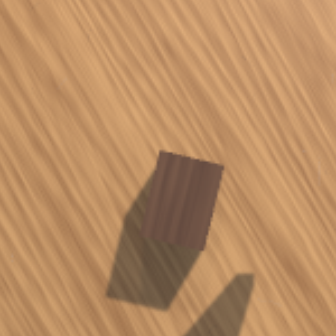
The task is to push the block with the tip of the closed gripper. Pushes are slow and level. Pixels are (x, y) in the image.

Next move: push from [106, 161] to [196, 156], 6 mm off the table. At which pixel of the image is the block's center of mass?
[182, 201]

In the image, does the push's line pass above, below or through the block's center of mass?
Above it

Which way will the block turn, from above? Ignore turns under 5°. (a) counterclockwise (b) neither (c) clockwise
c
